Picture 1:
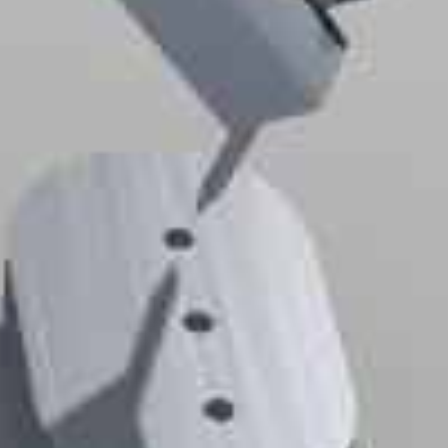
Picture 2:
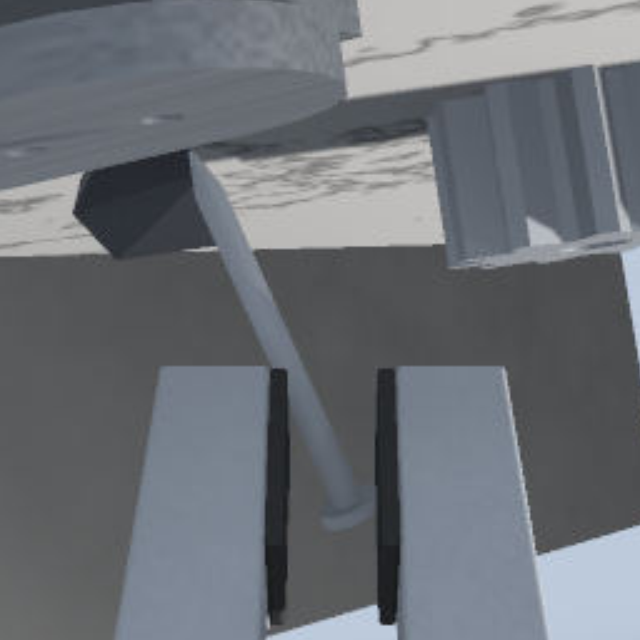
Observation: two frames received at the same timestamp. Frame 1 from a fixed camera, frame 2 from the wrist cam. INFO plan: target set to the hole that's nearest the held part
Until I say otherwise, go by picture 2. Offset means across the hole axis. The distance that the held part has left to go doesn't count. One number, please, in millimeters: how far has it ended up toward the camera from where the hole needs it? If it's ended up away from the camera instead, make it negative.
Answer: -1 mm
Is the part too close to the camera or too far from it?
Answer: Too far
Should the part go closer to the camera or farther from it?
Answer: Closer
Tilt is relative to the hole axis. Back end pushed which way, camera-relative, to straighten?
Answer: Toward the camera.
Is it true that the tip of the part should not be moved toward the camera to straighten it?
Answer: Yes
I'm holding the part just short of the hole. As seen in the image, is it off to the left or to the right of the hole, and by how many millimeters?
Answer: To the right, 2 mm
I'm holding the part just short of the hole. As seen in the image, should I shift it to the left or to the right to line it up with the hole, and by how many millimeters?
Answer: To the left, 2 mm
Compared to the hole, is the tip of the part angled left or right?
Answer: Left.
